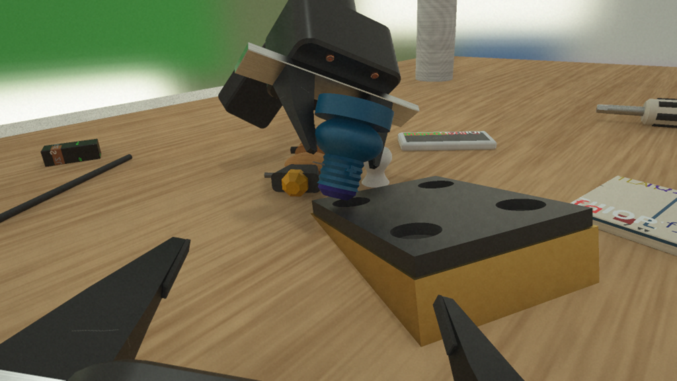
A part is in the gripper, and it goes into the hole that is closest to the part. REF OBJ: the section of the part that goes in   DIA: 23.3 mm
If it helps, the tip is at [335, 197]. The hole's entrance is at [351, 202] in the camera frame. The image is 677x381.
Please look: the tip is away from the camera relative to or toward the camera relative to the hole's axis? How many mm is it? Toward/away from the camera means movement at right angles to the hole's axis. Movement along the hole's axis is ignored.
Unclear from this view: somewhere between 13.0 mm toward and 2.0 mm toward. I'd look again from closer, or from another side.

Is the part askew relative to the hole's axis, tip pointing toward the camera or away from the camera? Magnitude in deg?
Toward, 10°

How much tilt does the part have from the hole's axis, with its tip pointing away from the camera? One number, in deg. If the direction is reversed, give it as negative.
-10

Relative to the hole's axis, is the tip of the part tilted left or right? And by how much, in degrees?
Left, 19°

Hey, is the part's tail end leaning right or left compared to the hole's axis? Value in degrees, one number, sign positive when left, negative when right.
-19

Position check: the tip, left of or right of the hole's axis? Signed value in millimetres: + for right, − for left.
-9.2

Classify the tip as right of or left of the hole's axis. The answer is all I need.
Left
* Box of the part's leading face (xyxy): [322, 194, 347, 200]
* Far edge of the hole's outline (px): [350, 197]
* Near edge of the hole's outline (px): [352, 206]
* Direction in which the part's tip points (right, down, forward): [-0.22, 0.97, 0.03]
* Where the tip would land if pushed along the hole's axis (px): [336, 206]
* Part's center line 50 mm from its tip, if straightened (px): [325, 113]
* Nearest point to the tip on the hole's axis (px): [350, 193]
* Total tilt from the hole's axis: 22°
